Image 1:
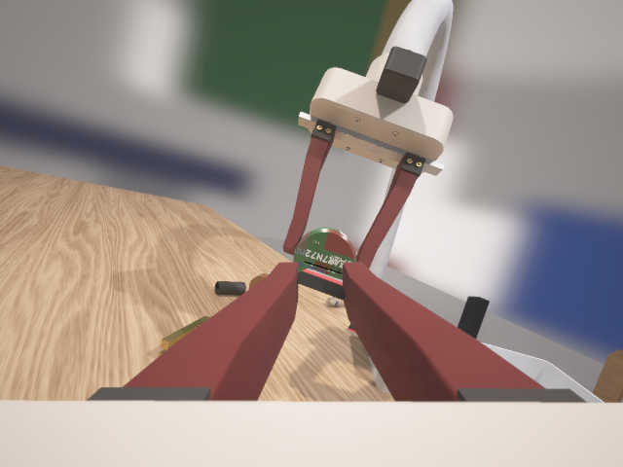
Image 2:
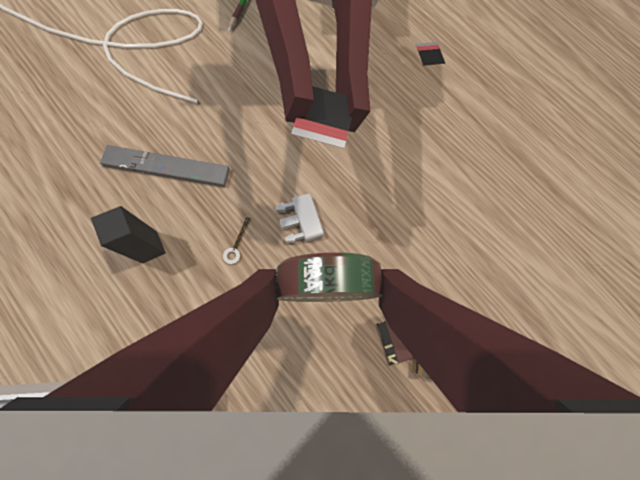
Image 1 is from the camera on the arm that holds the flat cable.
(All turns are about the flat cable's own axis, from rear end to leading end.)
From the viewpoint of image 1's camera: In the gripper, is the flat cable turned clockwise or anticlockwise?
clockwise
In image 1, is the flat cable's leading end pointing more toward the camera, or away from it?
away
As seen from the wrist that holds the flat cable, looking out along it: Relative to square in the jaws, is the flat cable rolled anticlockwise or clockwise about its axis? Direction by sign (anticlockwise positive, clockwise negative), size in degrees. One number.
-16
